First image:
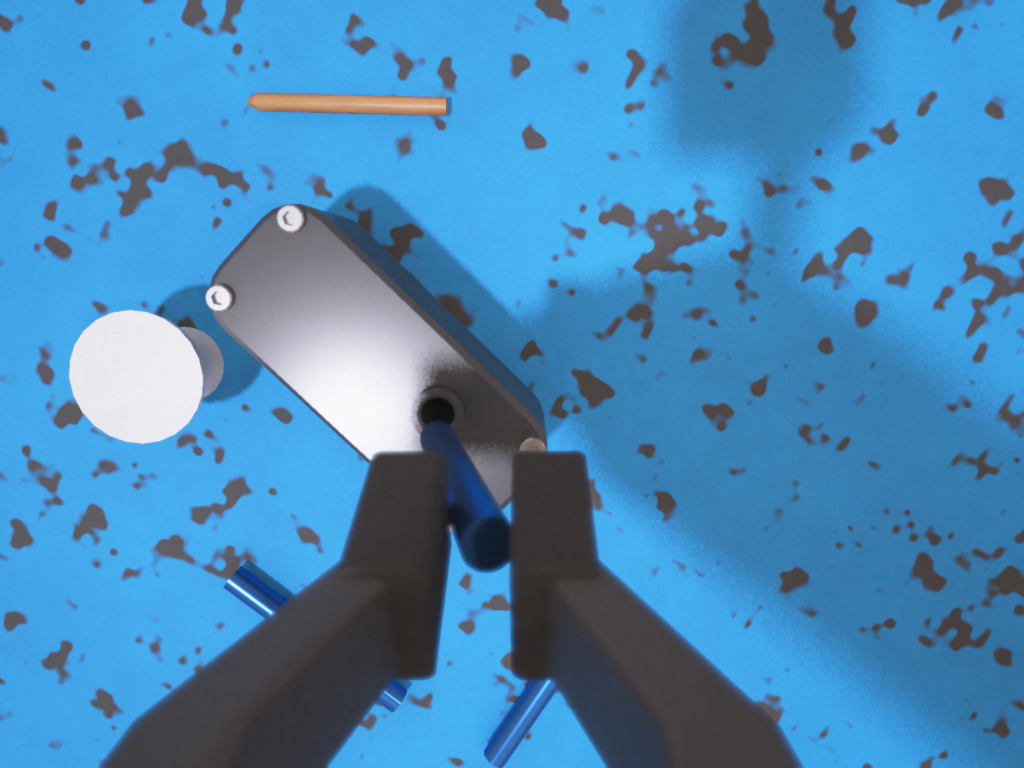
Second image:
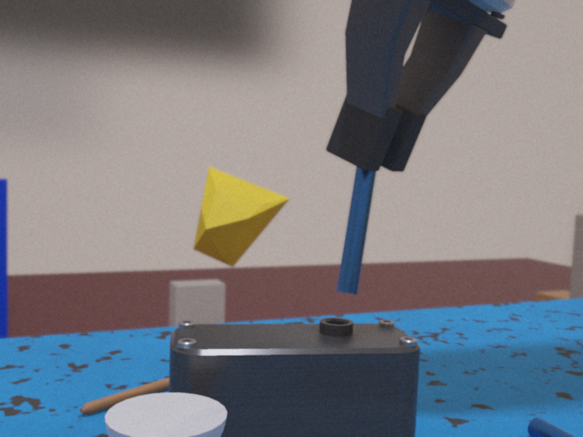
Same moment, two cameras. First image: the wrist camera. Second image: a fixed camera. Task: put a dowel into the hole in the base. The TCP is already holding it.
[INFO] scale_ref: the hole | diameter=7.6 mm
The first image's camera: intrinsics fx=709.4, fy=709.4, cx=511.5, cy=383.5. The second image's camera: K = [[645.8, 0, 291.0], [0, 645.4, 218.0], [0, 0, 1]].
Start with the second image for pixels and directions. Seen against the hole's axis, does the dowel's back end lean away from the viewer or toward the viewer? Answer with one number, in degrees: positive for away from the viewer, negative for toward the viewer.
+11
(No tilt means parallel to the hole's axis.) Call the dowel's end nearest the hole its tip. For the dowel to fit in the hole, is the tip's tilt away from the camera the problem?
No
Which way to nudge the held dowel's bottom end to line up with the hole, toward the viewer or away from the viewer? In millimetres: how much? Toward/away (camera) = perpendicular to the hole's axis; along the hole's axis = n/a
0 mm
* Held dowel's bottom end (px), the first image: [437, 438]
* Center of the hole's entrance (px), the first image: [437, 414]
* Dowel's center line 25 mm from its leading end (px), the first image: [452, 470]
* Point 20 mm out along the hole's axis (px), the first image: [424, 434]
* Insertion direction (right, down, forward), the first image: [0.02, -0.16, 0.99]
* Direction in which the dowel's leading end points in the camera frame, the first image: [-0.21, -0.15, 0.97]
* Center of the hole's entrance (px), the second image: [336, 321]
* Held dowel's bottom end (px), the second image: [346, 292]
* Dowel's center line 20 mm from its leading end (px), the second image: [355, 237]
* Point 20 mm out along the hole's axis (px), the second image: [338, 266]
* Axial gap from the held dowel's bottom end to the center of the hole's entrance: 11 mm
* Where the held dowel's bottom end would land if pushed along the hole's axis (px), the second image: [345, 322]
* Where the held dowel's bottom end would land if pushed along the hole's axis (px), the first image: [443, 427]
